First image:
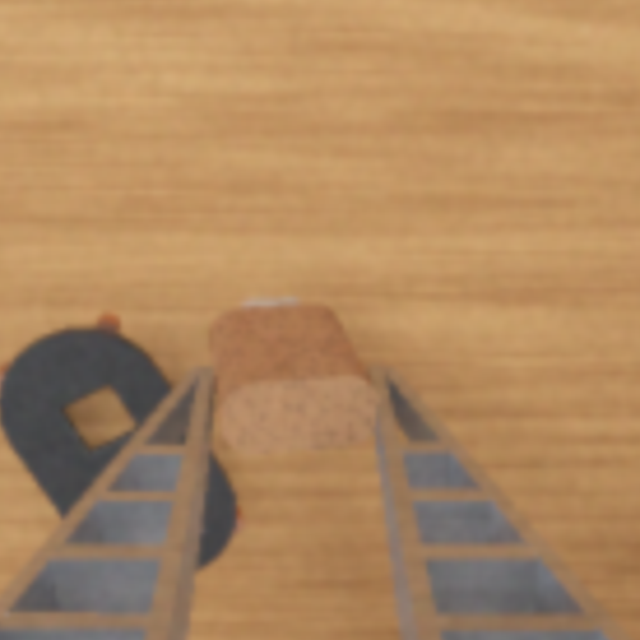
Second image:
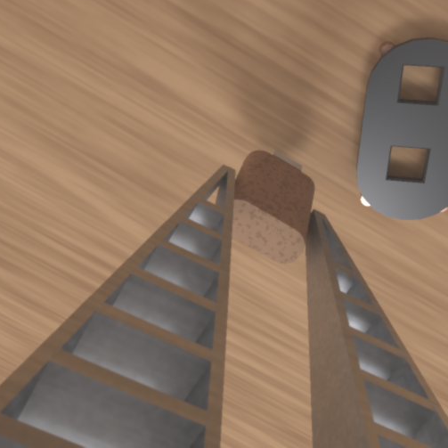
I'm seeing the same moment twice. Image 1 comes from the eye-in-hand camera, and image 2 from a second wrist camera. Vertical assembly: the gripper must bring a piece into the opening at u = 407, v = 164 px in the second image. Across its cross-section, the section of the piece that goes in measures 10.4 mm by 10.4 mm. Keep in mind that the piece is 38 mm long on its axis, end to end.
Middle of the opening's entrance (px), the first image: (99, 421)
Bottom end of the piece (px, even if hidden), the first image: (270, 322)
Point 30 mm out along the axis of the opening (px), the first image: (77, 511)
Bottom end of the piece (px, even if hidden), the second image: (281, 168)
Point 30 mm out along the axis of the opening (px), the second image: (424, 213)
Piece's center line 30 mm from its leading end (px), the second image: (266, 216)
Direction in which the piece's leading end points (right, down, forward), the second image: [0.20, -0.36, 0.91]
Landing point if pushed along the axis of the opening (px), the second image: (281, 165)
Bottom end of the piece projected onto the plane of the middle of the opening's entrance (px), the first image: (269, 316)
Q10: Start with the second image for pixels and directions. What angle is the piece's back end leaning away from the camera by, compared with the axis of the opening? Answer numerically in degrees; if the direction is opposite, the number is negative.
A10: -1
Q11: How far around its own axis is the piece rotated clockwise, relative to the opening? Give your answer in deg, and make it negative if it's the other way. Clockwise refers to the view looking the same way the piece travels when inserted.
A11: +26
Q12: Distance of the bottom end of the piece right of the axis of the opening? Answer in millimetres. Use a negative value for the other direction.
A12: -40.9
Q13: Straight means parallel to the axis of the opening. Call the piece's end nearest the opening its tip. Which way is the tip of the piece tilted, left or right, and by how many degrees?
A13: Right, 5 degrees
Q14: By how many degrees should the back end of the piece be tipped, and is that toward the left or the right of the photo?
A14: 5°, toward the right.
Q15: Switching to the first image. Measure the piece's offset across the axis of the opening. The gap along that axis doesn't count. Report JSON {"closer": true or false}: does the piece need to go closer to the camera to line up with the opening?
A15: {"closer": false}
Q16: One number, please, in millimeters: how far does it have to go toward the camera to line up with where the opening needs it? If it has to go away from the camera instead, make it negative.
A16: -26.2 mm
